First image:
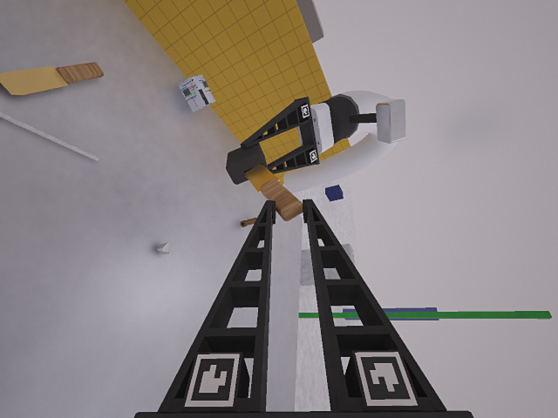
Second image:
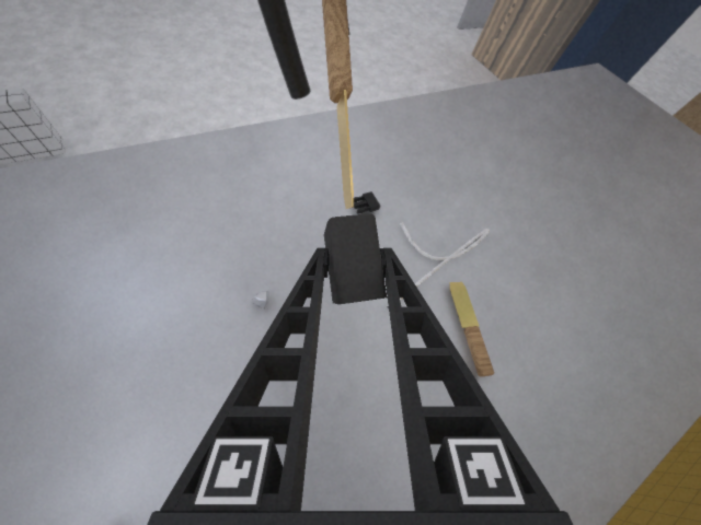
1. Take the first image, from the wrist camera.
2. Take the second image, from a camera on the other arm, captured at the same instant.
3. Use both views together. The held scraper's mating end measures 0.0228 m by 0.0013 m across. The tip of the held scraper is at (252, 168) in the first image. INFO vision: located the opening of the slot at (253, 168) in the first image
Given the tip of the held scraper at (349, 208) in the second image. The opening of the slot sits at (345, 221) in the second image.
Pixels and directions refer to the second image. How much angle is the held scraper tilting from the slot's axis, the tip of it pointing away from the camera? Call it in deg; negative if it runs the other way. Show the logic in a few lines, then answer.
Tip at (349, 208)
50 mm back along its center line: (342, 119)
If it were straight, that would be at (338, 128)
The difference has a component of 10.8 px towards the camera
At about 0.94 px/mm, that's 10.8 / 0.94 = 11.5 mm
Its tail end leans asin(11.5 / 50) = 13° that way, so its tip points away from the camera
Answer: +13
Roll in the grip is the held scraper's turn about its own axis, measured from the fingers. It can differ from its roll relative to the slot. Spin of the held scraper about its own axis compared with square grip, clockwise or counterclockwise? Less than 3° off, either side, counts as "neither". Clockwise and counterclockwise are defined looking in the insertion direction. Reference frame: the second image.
counterclockwise
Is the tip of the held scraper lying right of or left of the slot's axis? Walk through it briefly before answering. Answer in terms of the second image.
Tip at (349, 208), slot at (345, 221)
Gap along the axis ≈ 7.9 mm
Pushed straight in, it lands at (351, 221)
Its miss has a component of 5.6 px right
Scale that way ≈ 1.7 px/mm
Offset = 5.6 / 1.7 = 3.3 mm
Answer: right
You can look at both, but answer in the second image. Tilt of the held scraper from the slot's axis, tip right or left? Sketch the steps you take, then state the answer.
Tip at (349, 208)
50 mm back along its center line: (342, 119)
If it were straight, that would be at (338, 128)
The difference has a component of 5.2 px right
At about 1.7 px/mm, that's 5.2 / 1.7 = 3.1 mm
Its tail end leans asin(3.1 / 50) = 4° that way, so its tip points left
Answer: left
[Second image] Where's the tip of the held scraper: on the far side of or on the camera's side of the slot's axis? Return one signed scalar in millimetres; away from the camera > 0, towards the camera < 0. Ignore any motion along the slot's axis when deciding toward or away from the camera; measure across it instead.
+0.5
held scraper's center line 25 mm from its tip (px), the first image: (258, 175)
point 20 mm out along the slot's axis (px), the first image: (254, 175)
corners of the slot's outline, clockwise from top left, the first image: (243, 171), (262, 163), (263, 165), (244, 173)
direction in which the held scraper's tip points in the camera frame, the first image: [-0.34, -0.41, 0.85]
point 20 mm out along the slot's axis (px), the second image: (341, 189)
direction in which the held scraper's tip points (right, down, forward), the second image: [0.07, 0.99, 0.14]
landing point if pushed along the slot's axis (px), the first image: (252, 166)
